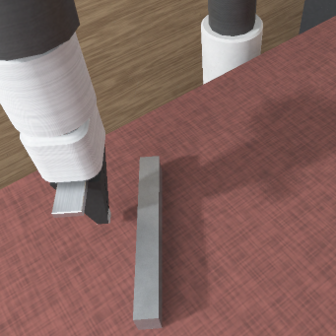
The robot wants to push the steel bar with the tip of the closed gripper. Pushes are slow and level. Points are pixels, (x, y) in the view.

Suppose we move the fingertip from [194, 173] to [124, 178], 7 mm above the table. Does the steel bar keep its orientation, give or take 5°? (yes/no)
no

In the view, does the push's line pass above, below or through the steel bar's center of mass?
Above it

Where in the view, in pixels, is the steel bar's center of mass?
[149, 233]

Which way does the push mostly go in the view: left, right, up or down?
left
